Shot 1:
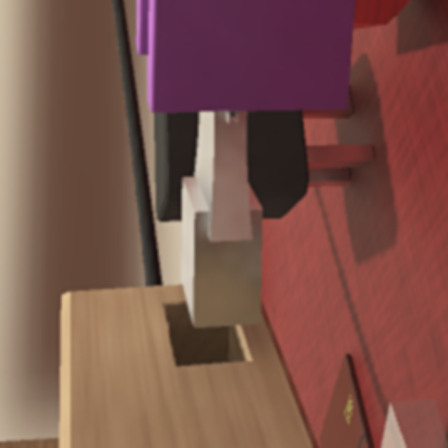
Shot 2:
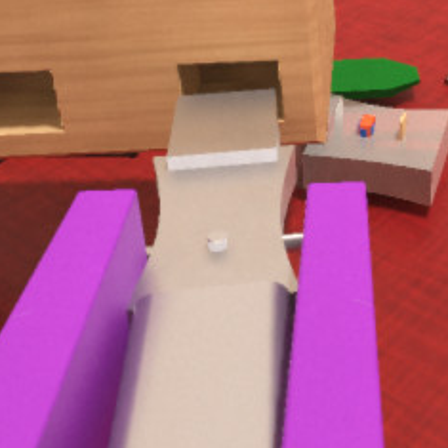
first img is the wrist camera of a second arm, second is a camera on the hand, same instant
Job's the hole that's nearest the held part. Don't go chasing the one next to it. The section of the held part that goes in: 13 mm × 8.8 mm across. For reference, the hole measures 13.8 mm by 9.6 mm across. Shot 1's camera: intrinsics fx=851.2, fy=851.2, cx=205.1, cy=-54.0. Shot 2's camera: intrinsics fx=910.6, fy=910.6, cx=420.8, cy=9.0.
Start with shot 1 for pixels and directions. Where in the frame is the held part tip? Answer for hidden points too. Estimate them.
(218, 303)

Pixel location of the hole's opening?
(204, 330)

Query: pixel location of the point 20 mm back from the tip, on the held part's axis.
(221, 157)

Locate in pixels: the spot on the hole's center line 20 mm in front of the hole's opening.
(208, 191)

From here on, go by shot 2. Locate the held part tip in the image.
(229, 118)

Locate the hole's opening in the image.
(231, 93)

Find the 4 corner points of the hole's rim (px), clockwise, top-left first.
(177, 65), (277, 61), (283, 120), (186, 125)

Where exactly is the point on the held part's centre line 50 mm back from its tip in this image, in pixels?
(208, 410)

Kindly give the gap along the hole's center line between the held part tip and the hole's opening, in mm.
3.8 mm

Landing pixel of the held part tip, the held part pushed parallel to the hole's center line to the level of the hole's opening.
(233, 104)

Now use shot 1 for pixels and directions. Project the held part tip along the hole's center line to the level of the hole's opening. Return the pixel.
(218, 328)

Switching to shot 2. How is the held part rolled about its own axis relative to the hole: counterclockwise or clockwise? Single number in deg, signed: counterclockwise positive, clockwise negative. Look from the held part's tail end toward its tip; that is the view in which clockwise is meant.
-1

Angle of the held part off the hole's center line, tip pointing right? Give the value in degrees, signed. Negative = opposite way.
-6

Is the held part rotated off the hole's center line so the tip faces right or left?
Left

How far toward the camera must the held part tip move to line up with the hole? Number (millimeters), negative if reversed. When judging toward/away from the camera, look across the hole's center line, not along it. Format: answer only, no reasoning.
1.7

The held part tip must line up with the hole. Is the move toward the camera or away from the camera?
Toward

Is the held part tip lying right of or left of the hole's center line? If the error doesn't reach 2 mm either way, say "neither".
neither
